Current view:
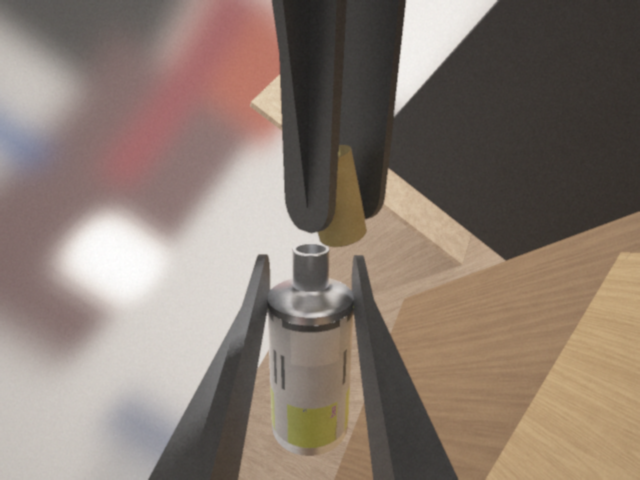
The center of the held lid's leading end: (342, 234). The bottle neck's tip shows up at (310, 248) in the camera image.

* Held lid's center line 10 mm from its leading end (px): (337, 209)
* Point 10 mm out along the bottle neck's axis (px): (311, 221)
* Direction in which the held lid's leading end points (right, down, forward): [0.23, 0.85, 0.47]
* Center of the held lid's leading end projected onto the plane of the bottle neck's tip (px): (342, 248)
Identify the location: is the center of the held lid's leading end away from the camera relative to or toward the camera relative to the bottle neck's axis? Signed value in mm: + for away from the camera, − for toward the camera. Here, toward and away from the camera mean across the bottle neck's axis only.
+1
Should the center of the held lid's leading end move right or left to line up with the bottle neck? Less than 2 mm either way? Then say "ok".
Left
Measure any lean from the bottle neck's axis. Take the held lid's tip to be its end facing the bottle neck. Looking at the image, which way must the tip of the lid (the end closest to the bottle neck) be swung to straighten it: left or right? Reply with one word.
left
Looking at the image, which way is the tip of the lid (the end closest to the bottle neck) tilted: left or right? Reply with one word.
right
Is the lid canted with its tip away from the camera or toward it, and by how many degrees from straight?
Tip away from the camera, 11°
